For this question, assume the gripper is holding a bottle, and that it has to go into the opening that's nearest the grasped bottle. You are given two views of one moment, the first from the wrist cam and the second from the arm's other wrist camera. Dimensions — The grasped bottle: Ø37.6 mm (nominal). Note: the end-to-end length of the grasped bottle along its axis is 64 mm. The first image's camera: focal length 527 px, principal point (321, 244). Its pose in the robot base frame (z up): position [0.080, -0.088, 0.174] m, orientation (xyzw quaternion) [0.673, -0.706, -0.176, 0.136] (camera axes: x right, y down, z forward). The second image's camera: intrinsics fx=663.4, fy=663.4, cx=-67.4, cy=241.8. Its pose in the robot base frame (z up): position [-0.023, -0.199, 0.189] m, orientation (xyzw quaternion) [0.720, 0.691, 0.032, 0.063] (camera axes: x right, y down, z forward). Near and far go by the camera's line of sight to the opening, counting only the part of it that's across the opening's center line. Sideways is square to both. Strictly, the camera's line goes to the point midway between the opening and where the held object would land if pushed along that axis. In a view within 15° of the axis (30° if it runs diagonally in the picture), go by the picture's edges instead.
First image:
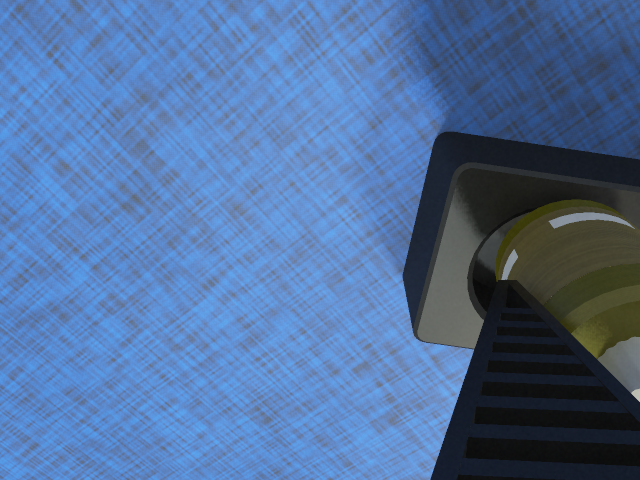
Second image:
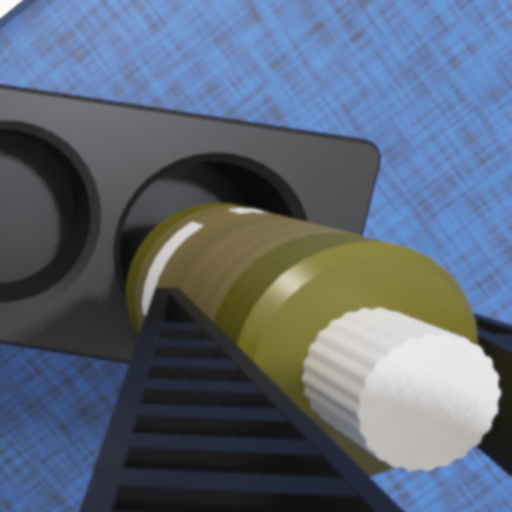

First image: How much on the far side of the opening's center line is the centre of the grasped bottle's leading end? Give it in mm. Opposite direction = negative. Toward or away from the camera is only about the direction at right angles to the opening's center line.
-4.0
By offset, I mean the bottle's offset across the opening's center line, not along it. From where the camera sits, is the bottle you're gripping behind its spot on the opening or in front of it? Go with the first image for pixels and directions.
In front
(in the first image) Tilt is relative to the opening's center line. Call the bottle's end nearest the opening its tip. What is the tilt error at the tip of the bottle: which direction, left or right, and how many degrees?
Right, 2°
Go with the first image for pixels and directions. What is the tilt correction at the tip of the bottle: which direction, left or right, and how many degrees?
Left, 2°
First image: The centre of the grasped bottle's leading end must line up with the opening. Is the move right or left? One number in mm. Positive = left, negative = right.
6.5
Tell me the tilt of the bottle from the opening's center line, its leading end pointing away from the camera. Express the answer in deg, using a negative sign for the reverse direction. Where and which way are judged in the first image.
5
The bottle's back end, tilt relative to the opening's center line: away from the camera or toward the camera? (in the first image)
toward
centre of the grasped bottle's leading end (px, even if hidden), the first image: (564, 261)
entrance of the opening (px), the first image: (544, 275)
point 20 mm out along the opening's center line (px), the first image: (570, 313)
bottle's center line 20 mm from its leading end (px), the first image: (587, 296)
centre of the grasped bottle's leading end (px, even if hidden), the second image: (206, 285)
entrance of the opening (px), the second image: (211, 250)
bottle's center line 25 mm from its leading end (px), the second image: (266, 317)
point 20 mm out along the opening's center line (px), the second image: (248, 265)
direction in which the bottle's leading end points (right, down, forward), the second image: [-0.05, -0.17, 0.98]
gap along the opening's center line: 4.9 mm
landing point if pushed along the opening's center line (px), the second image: (198, 281)
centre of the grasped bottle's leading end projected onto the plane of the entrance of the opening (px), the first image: (557, 253)
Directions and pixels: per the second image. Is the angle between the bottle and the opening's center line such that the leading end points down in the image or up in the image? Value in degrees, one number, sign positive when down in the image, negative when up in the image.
0
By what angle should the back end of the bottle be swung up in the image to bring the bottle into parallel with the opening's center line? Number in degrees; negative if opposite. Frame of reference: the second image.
0
